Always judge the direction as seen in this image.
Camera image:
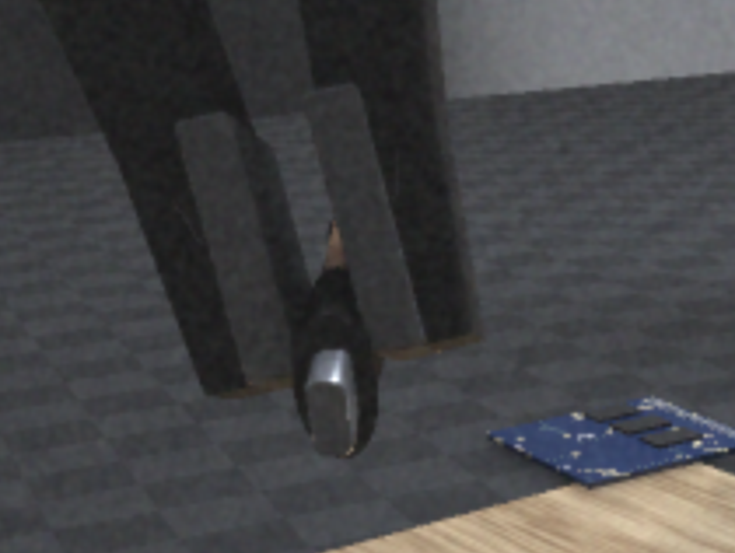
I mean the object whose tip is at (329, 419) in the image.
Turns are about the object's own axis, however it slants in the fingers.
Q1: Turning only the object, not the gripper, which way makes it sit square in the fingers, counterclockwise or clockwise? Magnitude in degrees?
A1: Counterclockwise, 9 degrees
